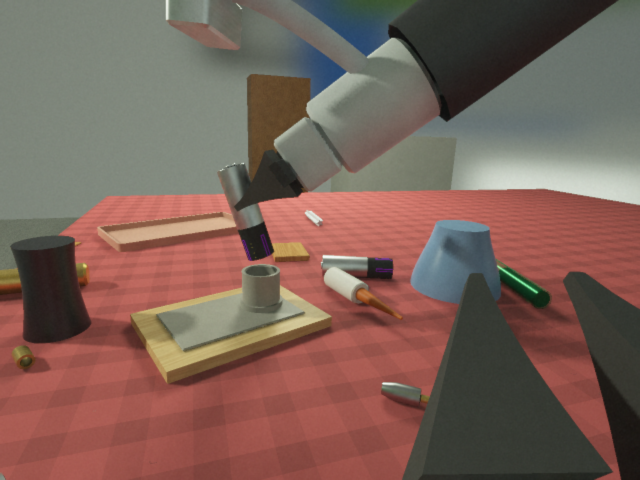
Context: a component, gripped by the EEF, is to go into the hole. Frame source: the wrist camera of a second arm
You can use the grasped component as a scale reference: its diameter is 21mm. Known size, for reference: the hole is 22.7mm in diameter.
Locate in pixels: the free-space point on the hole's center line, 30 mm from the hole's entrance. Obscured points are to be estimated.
(260,232)
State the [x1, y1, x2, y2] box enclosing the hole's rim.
[245, 265, 275, 275]
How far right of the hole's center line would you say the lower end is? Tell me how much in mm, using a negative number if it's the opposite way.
0.5
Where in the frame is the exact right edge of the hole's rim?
(275,270)
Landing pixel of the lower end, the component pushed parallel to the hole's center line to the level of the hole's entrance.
(261,268)
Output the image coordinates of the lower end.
(261,255)
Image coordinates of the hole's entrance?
(261,270)
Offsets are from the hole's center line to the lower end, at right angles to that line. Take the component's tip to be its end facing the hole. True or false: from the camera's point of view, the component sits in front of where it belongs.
False
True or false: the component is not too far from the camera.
False
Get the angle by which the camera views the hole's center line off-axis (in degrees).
70°
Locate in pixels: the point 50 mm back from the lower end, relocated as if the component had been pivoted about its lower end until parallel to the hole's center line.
(260,190)
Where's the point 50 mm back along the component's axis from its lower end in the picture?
(239,193)
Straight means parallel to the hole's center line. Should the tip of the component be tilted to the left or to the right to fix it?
The tip should be tilted to the left.
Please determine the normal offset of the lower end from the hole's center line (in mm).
3.7 mm
